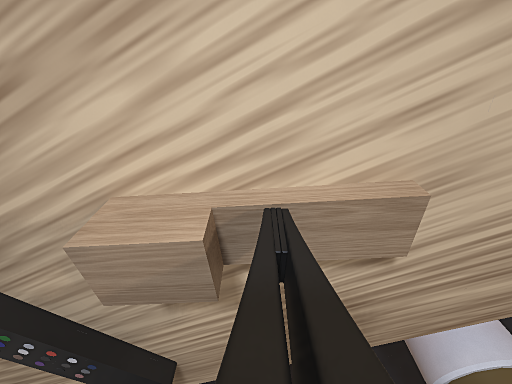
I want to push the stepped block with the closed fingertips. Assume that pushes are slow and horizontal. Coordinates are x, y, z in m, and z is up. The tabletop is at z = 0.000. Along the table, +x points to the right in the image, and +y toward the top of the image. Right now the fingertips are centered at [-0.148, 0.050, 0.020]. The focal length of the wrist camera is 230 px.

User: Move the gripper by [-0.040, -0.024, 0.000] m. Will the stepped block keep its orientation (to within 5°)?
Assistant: Yes.

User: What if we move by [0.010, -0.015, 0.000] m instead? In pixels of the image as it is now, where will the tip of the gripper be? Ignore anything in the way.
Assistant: [292, 245]

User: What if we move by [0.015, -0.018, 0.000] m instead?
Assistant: [302, 250]
